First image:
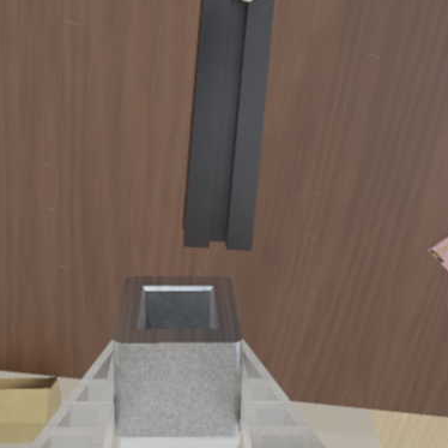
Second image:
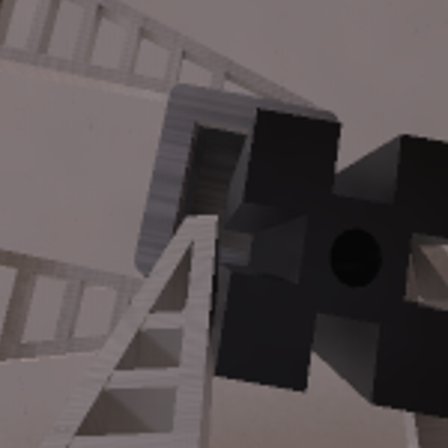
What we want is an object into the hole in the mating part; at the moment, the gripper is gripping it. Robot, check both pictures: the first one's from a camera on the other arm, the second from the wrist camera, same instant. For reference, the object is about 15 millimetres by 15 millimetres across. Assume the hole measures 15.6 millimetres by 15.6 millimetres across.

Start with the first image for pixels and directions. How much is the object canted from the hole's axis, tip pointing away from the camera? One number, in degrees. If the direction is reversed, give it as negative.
-4

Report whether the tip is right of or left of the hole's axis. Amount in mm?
right, 8.4 mm

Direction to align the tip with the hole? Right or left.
left

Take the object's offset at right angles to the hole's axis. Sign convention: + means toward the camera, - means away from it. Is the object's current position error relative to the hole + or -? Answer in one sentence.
The error is -.

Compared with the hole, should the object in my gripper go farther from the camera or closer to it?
It should go closer to the camera.

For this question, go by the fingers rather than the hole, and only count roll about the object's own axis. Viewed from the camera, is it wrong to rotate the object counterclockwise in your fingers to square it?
No

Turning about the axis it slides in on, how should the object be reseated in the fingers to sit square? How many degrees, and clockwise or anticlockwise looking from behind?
11 degrees anticlockwise

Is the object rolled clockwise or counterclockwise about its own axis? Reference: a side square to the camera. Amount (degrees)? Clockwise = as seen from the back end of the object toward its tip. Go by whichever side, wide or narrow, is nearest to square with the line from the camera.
counterclockwise, 7 degrees

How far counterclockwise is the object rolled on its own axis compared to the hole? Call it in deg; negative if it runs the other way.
1
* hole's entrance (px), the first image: (177, 306)
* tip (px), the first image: (214, 236)
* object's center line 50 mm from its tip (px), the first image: (233, 22)
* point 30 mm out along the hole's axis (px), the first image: (178, 177)
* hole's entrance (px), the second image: (239, 189)
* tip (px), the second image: (274, 254)
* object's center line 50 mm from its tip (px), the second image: (296, 255)
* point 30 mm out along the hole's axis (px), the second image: (233, 158)
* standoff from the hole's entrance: 13.4 mm
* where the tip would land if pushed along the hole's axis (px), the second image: (274, 263)
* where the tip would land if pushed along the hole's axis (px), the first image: (214, 289)
